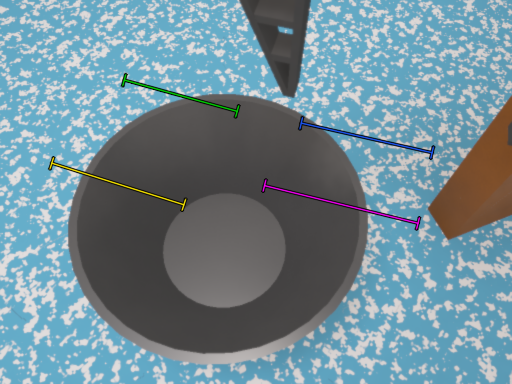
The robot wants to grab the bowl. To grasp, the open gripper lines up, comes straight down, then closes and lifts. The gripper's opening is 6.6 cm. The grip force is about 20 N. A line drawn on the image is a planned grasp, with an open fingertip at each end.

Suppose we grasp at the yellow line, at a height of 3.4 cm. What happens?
It swings in the fingers, since they grip too far from its center of mass.
